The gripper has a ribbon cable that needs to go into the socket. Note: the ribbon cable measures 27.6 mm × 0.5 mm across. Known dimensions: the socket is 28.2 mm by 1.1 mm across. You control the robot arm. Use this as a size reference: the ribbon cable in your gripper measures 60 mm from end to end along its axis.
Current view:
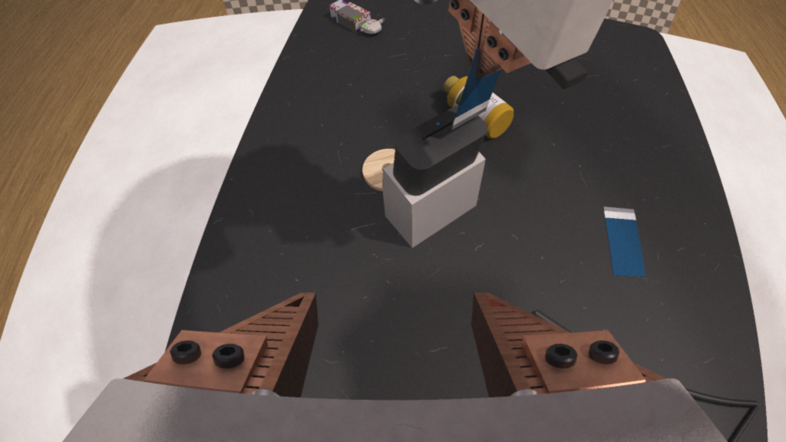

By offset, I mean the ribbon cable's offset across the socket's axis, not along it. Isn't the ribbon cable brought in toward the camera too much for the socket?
No
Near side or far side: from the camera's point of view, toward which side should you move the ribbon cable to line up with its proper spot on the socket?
Near side
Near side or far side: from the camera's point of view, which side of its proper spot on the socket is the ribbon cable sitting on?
Far side
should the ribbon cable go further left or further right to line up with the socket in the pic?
further left
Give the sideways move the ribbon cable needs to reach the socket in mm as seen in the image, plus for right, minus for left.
-14 mm
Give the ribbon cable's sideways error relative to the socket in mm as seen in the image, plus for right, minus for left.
+14 mm
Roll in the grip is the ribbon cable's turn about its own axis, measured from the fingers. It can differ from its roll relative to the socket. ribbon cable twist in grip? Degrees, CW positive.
-7°
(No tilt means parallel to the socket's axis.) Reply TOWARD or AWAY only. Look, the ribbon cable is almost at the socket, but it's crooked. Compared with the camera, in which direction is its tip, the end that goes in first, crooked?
TOWARD
